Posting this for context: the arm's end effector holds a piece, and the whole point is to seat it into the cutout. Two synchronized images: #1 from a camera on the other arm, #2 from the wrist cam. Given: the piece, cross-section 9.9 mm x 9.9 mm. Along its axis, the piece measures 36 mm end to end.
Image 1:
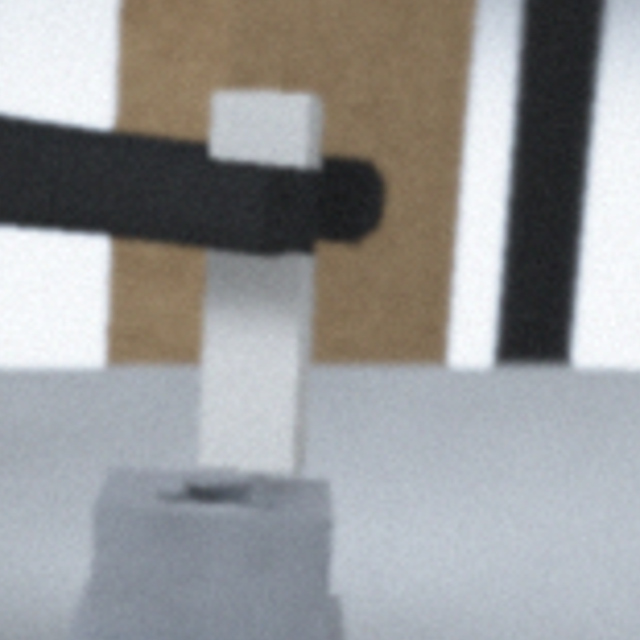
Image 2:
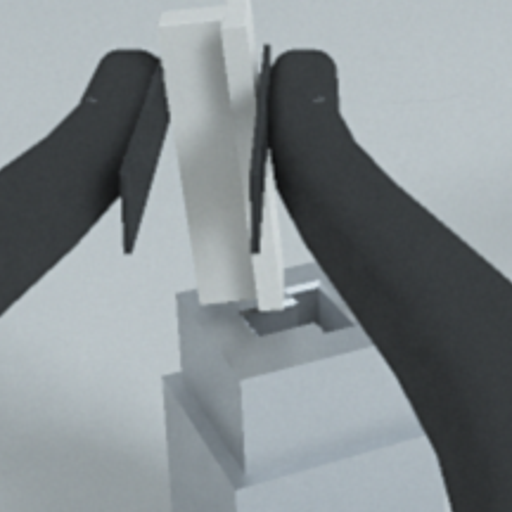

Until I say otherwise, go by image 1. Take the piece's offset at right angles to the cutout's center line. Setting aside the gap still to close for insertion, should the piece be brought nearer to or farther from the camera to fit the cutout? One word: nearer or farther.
nearer

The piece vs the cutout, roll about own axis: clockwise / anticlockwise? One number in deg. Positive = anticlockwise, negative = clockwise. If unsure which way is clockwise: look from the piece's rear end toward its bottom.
-24

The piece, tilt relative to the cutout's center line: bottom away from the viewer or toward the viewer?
toward

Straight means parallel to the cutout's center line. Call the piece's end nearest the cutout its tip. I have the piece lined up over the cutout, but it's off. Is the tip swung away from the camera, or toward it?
Toward the camera.

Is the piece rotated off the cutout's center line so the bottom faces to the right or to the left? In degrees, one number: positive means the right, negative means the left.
1
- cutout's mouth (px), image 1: [216, 492]
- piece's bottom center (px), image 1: [265, 469]
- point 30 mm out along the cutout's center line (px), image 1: [233, 175]
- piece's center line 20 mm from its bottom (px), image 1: [274, 262]
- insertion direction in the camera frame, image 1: [-0.06, 0.96, 0.28]
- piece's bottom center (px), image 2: [242, 291]
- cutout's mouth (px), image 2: [294, 312]
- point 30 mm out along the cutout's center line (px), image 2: [285, 74]
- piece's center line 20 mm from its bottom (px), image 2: [221, 141]
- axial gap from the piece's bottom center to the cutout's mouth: 0.002 m
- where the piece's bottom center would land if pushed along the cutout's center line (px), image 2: [243, 304]
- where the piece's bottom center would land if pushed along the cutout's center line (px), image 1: [264, 486]

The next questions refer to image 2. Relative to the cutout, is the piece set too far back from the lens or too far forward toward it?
Too far back from the lens, 3 mm.

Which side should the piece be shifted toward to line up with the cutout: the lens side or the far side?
the lens side
